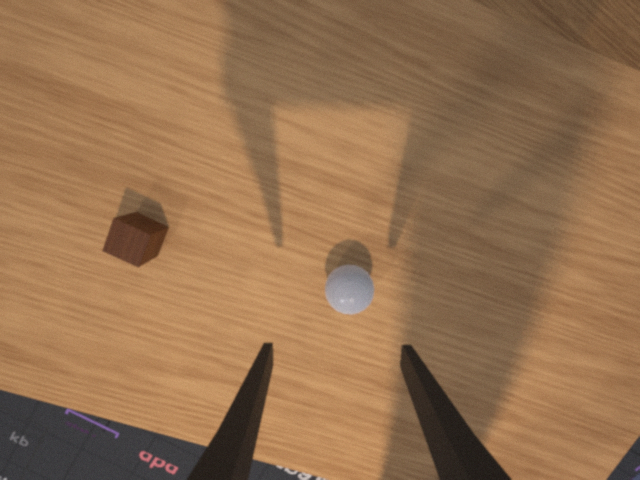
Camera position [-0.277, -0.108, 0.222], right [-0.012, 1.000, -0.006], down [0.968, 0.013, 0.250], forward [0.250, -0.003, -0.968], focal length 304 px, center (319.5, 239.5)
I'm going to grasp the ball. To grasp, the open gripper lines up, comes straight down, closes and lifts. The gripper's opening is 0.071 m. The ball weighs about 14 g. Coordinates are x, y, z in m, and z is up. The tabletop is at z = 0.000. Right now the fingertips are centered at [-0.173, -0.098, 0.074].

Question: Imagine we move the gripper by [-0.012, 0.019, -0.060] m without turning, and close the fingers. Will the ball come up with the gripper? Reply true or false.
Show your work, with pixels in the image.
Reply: Open fingertips: [311, 289] and [407, 291]
Their height above the table: 0.014 m
Way in: clear.
The fingers overlap it by 0.021 m from their tips.
Width at the pads: 0.035 m
Once gripped, the pads press on it head-on.
Weight: about 14 g
Center of mass: [349, 289], 0.002 m horizontally from the middle of where it's gripped
The pads can hold that.
Answer: true

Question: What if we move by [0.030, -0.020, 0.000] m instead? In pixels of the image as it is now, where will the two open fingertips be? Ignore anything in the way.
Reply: [240, 397] and [362, 399]
